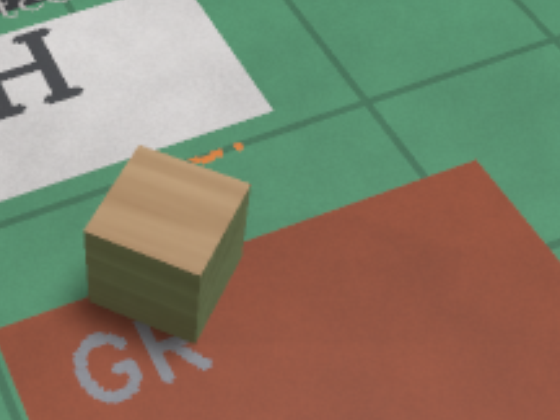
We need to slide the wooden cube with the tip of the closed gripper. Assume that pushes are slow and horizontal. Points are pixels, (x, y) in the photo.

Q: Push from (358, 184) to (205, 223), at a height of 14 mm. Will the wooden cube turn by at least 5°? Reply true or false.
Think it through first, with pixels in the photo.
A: In the photo, it goes mostly left.
The center of mass is at (167, 244). Projected to the push's height, it's at (167, 234).
The push's line passes through the center of mass.
Pushing left, through the center of mass, slides it with almost no turn.
Answer: false
